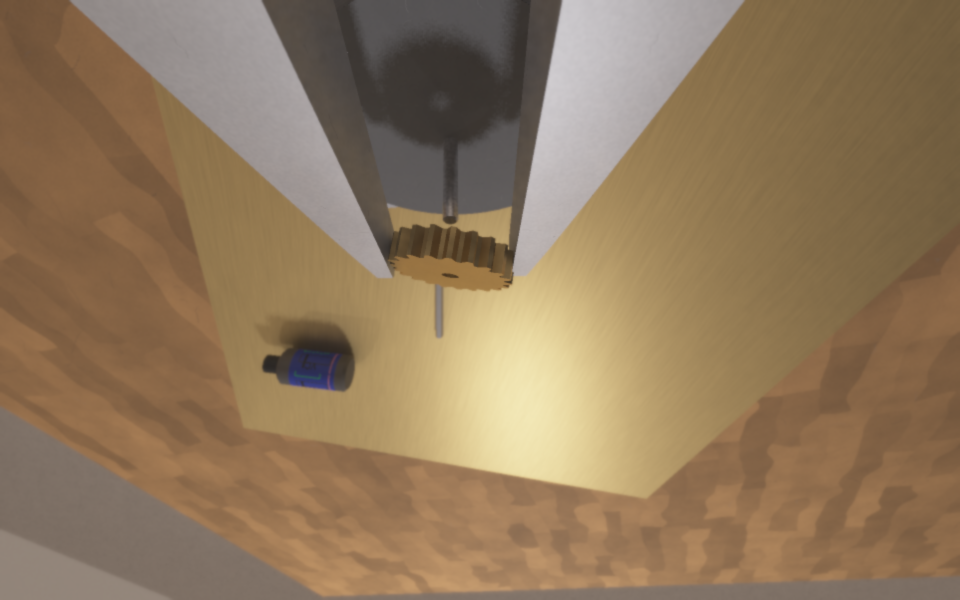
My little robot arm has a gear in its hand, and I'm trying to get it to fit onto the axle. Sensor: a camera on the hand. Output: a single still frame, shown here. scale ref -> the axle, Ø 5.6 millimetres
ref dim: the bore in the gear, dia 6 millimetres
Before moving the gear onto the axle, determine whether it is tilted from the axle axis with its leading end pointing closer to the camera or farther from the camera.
closer

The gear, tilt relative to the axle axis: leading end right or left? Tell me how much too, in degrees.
right, 9°

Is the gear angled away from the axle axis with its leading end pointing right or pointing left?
right
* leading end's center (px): (454, 248)
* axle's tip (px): (450, 221)
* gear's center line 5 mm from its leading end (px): (452, 262)
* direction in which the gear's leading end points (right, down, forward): [0.15, -0.97, 0.18]
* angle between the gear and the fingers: 108°

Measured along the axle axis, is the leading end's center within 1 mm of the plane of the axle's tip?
no
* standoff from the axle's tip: 11 mm
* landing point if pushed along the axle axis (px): (454, 221)
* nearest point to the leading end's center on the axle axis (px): (450, 249)
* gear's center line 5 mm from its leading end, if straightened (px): (454, 262)
